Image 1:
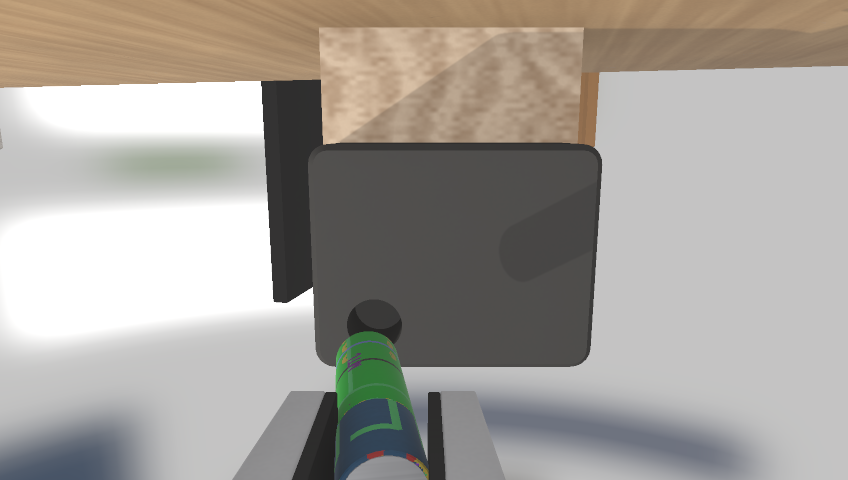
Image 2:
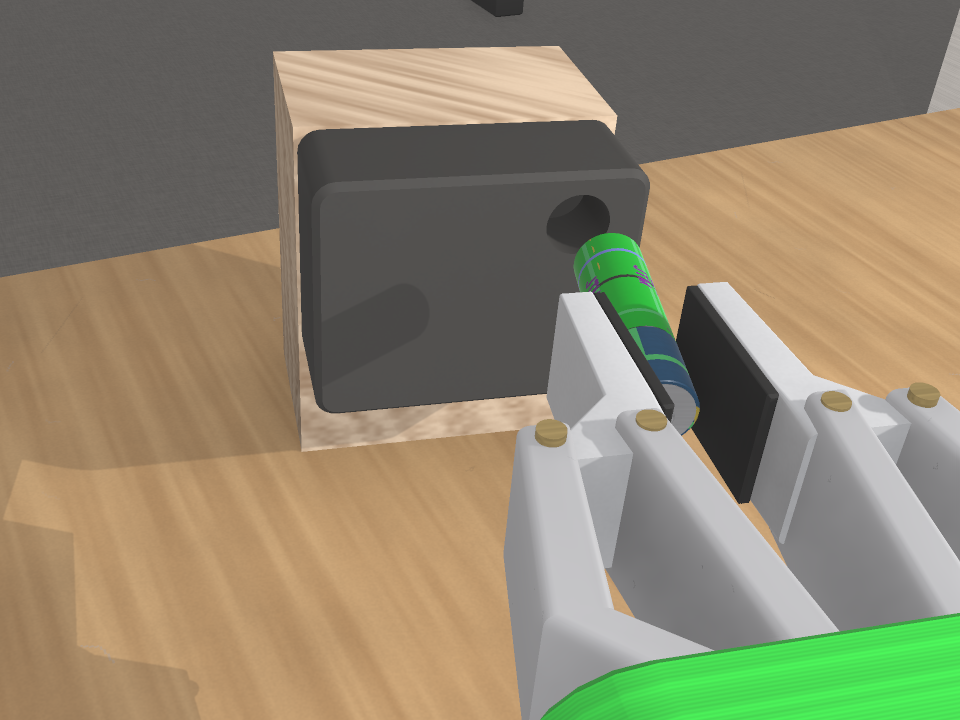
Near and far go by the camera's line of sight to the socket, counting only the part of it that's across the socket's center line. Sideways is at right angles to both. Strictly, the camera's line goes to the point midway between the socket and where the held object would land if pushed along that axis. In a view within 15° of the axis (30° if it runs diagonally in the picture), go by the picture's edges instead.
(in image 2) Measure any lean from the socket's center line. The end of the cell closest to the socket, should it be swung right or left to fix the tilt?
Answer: It should be swung left.
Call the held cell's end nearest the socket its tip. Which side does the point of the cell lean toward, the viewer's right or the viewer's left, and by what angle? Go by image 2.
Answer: The viewer's right, 8°
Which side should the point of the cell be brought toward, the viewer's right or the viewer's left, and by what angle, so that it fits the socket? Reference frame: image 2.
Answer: The viewer's left, 8°
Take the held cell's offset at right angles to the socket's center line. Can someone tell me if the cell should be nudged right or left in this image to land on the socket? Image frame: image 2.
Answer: It should be nudged left.
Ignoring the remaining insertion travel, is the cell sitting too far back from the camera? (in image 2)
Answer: No.
